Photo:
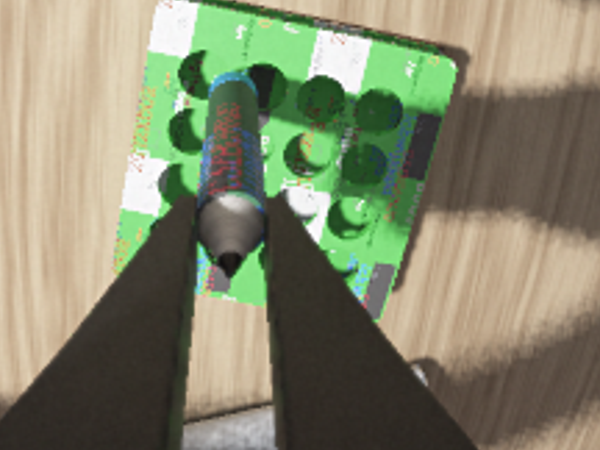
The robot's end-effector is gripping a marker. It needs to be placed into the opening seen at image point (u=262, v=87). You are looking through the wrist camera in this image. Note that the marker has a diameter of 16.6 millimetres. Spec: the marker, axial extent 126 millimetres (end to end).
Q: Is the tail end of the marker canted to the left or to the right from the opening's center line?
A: Right
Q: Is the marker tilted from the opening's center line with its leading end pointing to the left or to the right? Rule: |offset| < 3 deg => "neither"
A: neither
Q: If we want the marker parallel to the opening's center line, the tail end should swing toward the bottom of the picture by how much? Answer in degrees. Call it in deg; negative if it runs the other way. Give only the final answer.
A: -1.6
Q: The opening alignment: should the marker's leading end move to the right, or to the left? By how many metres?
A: 0.0106 m right
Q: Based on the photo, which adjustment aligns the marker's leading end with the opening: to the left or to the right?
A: Right
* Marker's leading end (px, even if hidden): (232,93)
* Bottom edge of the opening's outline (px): (262,111)
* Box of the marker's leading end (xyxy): [212, 73, 253, 113]
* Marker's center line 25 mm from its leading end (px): (232,115)
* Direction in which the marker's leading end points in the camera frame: [0.00, -0.27, 0.96]
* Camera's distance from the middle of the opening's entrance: 26.8 cm
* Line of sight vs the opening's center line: 14.0 deg
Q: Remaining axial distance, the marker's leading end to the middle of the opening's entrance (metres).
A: Can't tell exactly from nearly end-on: probably 0.0060 to 0.0340 m. A side view would help.
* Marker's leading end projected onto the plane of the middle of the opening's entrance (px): (233,86)
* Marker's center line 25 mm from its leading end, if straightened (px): (230,113)
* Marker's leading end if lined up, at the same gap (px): (262,94)
